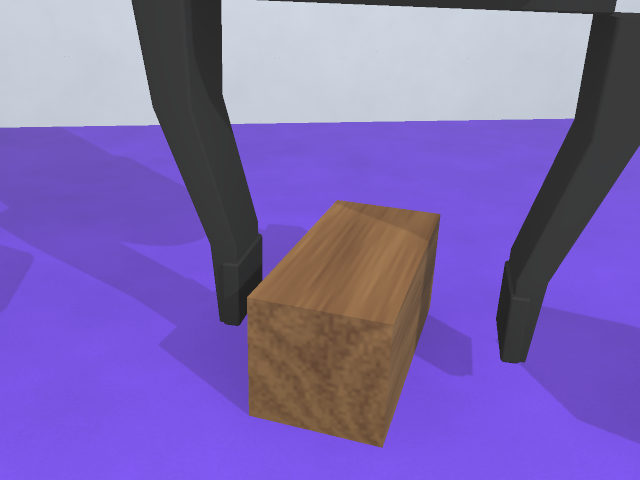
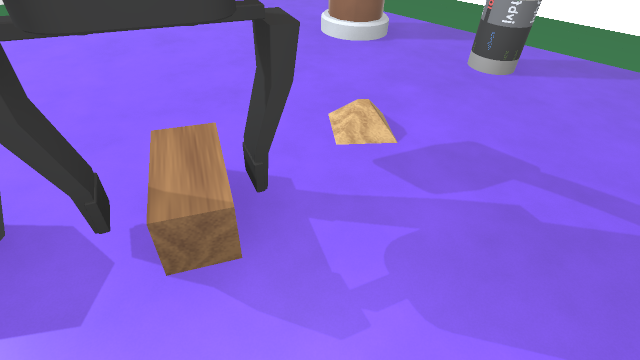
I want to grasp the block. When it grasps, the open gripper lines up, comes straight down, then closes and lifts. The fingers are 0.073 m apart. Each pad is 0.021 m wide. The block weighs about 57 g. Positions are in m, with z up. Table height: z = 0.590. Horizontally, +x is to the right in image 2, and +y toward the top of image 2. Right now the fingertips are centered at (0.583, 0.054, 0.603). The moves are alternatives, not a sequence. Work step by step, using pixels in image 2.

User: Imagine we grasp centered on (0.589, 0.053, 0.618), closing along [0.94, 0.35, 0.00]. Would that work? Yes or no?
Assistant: Open fingertips: (110, 190) and (260, 163)
Their height above the table: 0.028 m
Way in: clear.
The fingers overlap it by 0.007 m from their tips.
Width at the pads: 0.035 m
Once gripped, the pads press on it head-on.
Weight: about 57 g
Center of mass: (193, 190), 0.001 m horizontally from the middle of where it's gripped
The pads can hold that.
Answer: Yes

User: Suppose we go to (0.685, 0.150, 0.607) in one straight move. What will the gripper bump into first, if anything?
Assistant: Path of the gripper's tip: (185, 197) to (359, 111)
Height above the table: 0.013 m to 0.017 m
After 0.025 m, a finger hits the block at (160, 205).
Answer: The block

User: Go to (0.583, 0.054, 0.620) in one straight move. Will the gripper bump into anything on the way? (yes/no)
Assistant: Path of the gripper's tip: (185, 197) to (178, 171)
Height above the table: 0.013 m to 0.030 m
Nothing is in the way.
Answer: no
